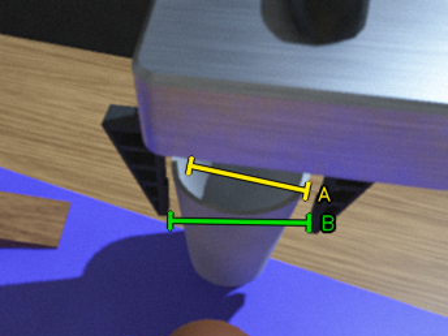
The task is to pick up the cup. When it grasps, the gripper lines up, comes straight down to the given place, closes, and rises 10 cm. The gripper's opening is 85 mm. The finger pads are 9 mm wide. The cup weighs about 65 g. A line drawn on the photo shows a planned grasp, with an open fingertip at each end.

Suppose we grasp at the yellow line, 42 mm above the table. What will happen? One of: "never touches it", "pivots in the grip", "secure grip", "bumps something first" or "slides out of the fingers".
slides out of the fingers
